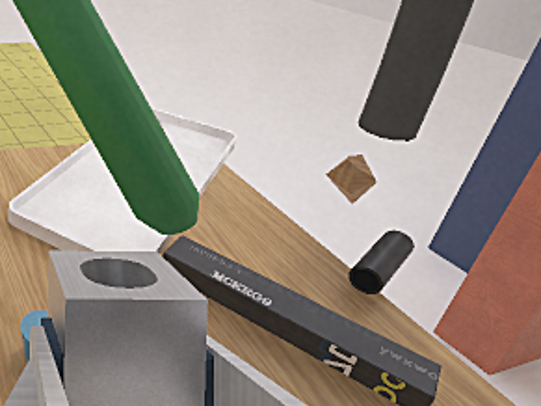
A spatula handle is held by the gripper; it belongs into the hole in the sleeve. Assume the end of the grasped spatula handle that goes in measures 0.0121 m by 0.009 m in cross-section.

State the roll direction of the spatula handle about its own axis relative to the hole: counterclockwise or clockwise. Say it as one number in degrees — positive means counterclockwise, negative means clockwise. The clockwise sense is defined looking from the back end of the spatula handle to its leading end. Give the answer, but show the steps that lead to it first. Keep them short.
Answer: Across its leading end, its midline runs from [168, 234] to [187, 217]
Matched to the hole, that would run from [164, 233] to [192, 217]
So it's rolled about 29° counterclockwise
Answer: 29

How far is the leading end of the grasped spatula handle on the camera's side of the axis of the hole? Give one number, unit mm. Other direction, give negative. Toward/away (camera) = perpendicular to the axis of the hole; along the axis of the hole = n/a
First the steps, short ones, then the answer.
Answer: Leading end at [178, 225], hole at [117, 272]
Gap along the axis ≈ 12.7 mm
Pushed straight in, it lands at [175, 300]
Its miss has a component of 21.5 px towards the camera
Scale that way ≈ 1.91 px/mm
Offset = 21.5 / 1.91 = 11.3 mm
Answer: 11.3

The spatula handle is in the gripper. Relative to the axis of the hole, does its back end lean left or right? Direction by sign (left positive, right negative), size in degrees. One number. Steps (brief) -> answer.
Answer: Leading end at [178, 225]
30 mm back along its center line: [89, 69]
If it were straight, that would be at [183, 45]
The difference has a component of 92.3 px left
At about 6.28 px/mm, that's 92.3 / 6.28 = 14.7 mm
Its back end leans asin(14.7 / 30) = 29° that way, so its leading end points right
Answer: 29

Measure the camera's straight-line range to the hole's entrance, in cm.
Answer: 10.6 cm

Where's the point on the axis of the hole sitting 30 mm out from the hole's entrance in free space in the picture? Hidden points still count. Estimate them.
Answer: [121, 118]
